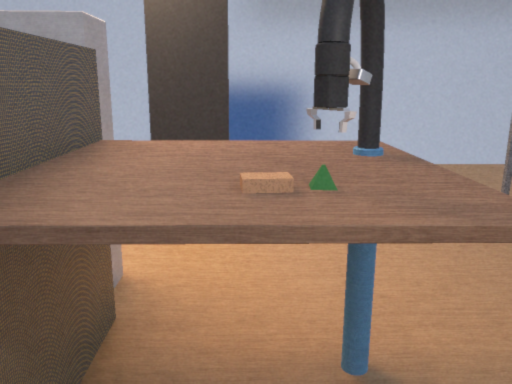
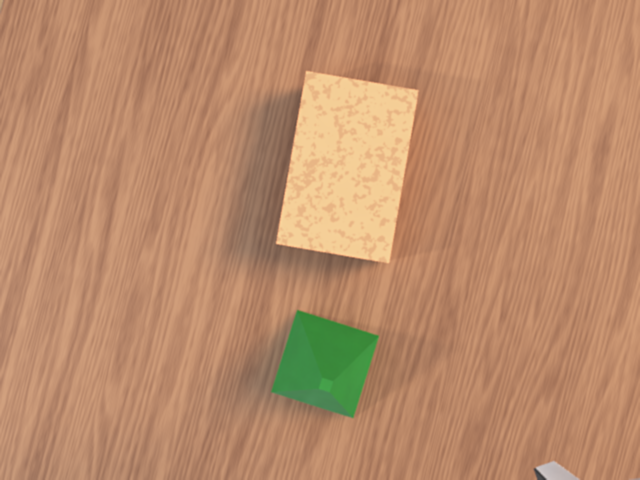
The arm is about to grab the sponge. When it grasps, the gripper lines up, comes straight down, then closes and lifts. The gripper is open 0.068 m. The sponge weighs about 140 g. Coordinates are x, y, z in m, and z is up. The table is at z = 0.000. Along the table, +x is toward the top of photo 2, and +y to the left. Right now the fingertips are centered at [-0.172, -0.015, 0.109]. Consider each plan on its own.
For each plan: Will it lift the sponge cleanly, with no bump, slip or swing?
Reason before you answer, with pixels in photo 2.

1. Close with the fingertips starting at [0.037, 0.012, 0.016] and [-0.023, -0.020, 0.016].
Open fingertips: [366, 73] and [421, 174]
Their height above the table: 0.016 m
Way in: clear.
The fingers overlap it by 0.011 m from their tips.
They meet a corner or a slope.
That's too steep for friction to hold.
Answer: No.

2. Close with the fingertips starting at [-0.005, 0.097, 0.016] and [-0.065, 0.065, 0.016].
Open fingertips: [222, 143] and [276, 244]
Their height above the table: 0.016 m
Way in: a finger hits the sponge at [285, 239].
Answer: No.
